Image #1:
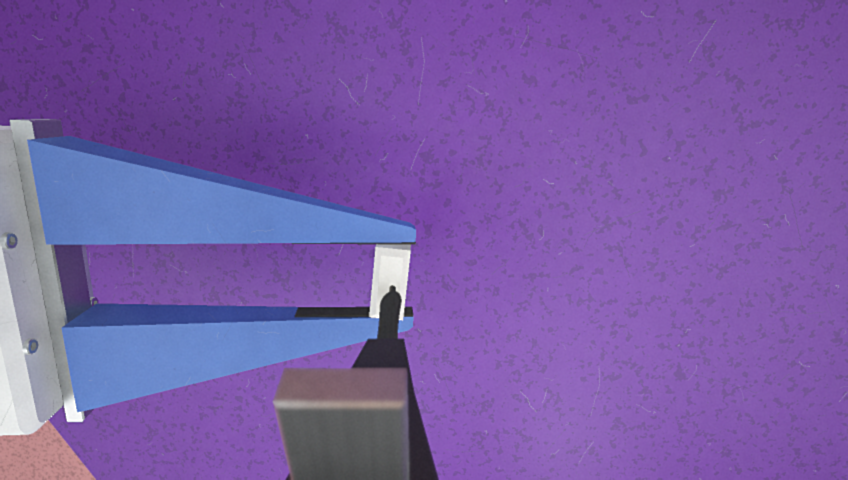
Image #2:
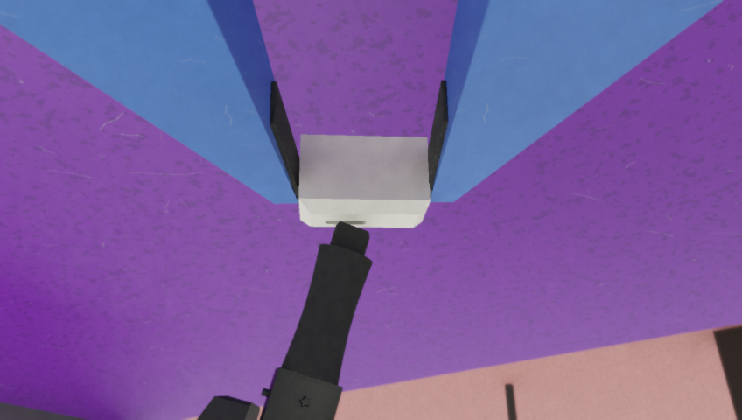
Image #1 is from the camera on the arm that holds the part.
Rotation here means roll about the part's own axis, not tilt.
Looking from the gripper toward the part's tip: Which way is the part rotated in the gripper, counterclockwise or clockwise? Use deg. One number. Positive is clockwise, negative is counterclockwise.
+19
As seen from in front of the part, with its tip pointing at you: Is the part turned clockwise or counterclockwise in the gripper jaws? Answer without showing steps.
counterclockwise
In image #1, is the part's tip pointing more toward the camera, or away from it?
away
